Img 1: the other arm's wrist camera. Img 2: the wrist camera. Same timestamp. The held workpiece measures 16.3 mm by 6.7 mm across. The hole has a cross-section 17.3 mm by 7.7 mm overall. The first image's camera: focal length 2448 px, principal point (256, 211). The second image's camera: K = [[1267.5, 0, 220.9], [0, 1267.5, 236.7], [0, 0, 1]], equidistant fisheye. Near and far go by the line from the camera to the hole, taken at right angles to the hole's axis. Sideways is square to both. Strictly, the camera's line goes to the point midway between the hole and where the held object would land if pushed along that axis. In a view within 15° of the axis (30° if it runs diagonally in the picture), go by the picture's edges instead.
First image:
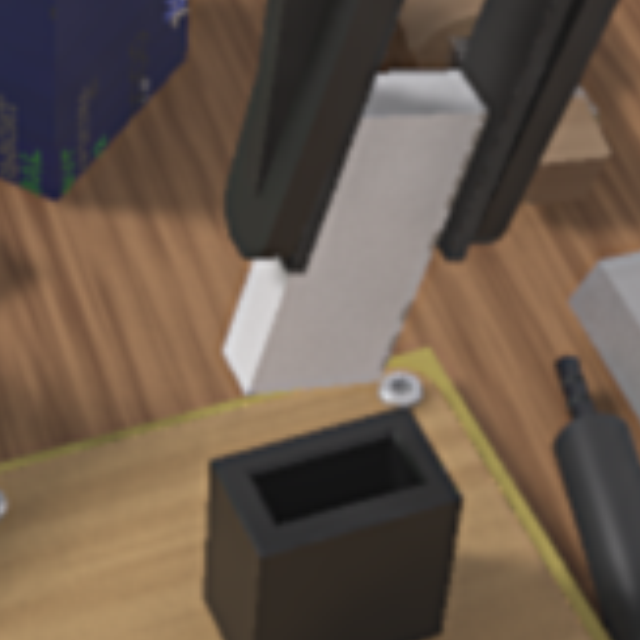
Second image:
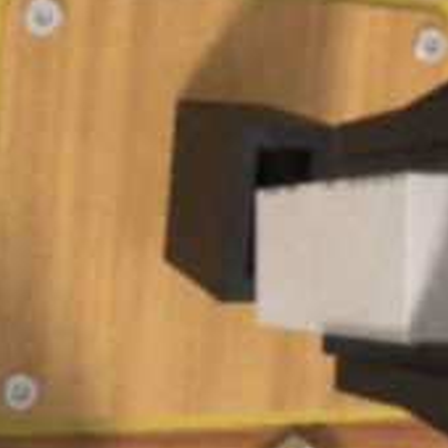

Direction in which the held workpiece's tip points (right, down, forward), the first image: [-0.26, 0.76, 0.60]
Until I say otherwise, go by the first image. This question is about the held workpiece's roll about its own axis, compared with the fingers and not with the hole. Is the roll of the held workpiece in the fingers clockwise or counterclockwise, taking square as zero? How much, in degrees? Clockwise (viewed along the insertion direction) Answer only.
0 deg
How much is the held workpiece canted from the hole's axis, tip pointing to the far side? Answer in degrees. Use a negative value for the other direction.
-6
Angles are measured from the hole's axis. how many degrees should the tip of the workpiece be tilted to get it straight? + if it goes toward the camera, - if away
-6°
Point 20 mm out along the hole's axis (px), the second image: (346, 248)
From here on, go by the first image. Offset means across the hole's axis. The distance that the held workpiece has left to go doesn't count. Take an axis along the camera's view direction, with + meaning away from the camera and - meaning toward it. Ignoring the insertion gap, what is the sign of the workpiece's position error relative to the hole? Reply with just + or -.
+
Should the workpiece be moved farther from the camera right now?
No
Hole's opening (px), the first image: (336, 476)
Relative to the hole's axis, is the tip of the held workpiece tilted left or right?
Left
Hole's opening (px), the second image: (280, 214)
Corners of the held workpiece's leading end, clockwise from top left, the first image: (223, 351), (355, 339), (380, 382), (246, 395)
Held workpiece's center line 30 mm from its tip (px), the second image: (401, 258)
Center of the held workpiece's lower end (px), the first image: (302, 367)
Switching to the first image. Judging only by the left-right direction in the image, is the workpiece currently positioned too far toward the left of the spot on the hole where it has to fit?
Yes
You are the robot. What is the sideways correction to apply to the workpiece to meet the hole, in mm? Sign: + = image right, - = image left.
+4.9 mm
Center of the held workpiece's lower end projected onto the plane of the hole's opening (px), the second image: (242, 234)
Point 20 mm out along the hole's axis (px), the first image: (349, 350)
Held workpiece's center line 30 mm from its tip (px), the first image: (382, 150)
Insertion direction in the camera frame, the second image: [-0.35, -0.22, 0.91]
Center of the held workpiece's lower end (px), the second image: (281, 257)
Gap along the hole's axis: 13.2 mm
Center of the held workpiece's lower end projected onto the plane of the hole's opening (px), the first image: (294, 448)
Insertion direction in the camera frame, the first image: [-0.05, 0.73, 0.68]
